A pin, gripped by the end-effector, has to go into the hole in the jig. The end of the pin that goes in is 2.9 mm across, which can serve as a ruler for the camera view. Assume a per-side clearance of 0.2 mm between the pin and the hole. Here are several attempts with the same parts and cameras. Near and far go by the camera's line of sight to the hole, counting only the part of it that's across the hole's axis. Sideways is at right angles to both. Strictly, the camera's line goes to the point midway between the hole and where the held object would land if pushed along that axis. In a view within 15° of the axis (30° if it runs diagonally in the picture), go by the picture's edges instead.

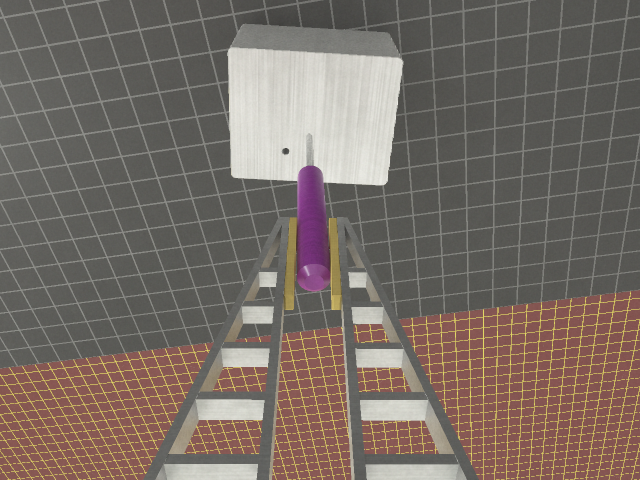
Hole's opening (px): [285, 151]
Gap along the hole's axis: 24.4 mm

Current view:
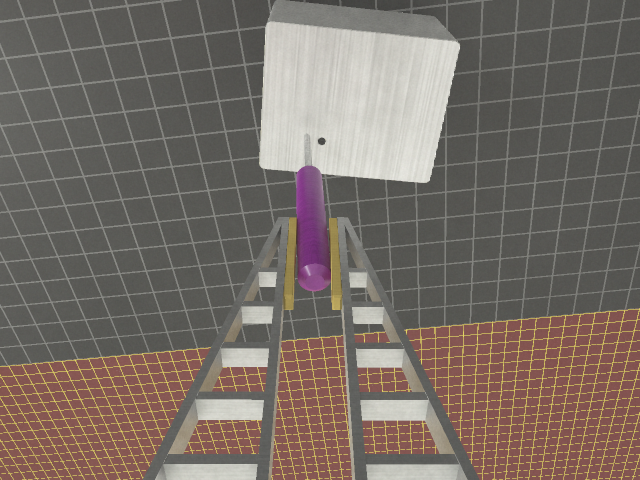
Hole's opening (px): [321, 141]
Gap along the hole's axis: 2.9 mm

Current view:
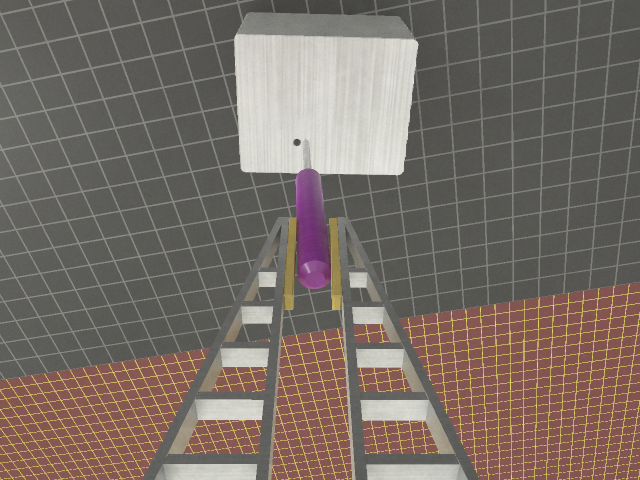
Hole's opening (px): [297, 142]
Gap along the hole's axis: 16.3 mm

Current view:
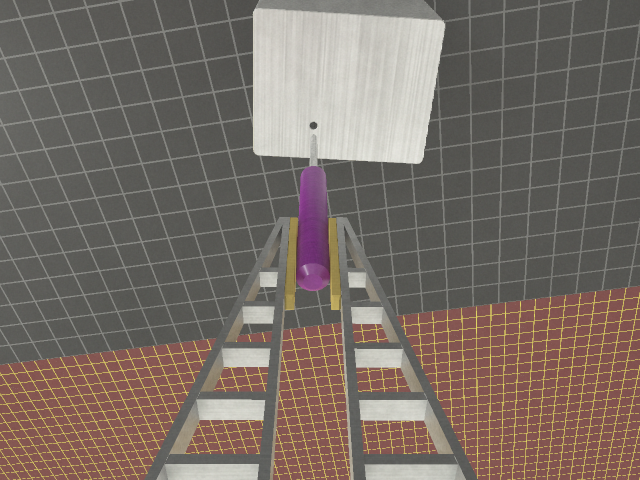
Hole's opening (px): [313, 125]
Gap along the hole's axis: 9.7 mm

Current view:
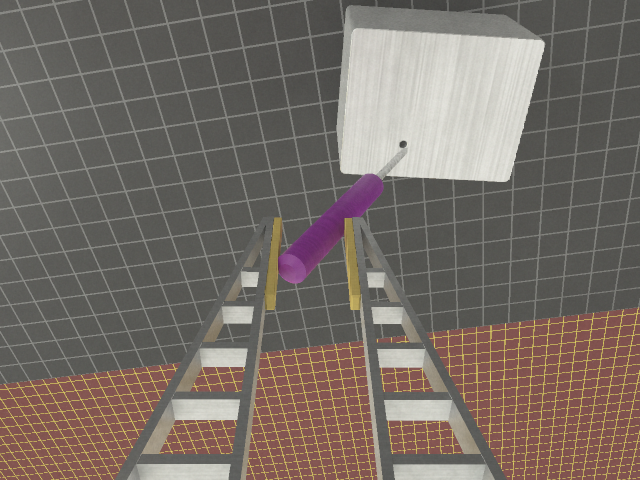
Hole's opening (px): [403, 144]
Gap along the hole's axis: 10.9 mm

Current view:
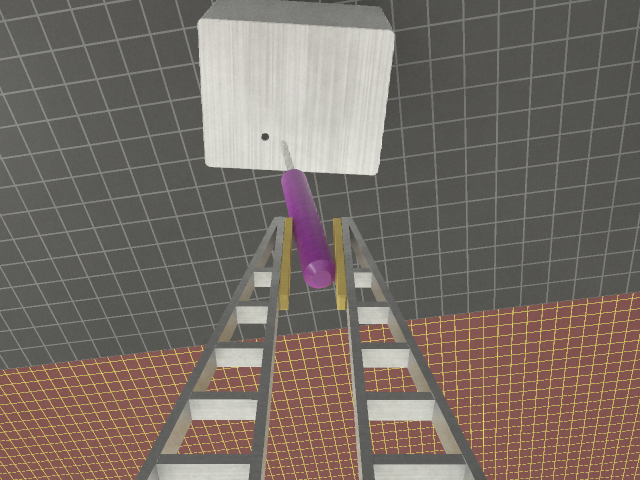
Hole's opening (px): [265, 137]
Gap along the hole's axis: 3.7 mm

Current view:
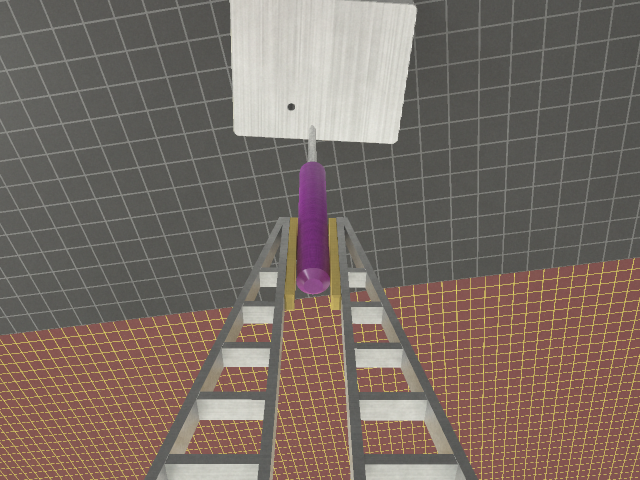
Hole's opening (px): [291, 107]
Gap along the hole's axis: 22.2 mm

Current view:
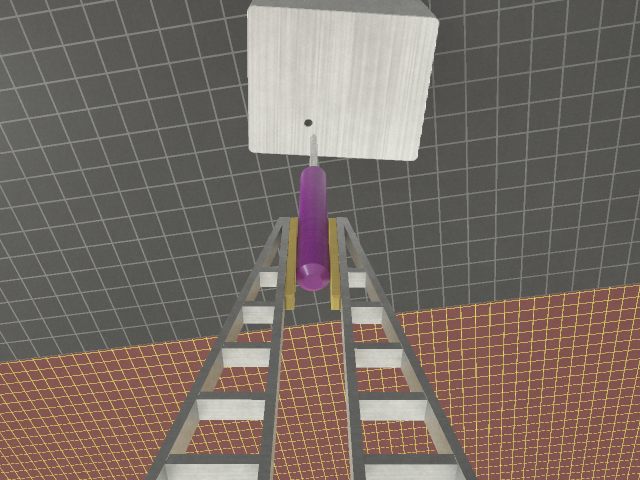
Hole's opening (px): [308, 123]
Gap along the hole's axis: 11.2 mm
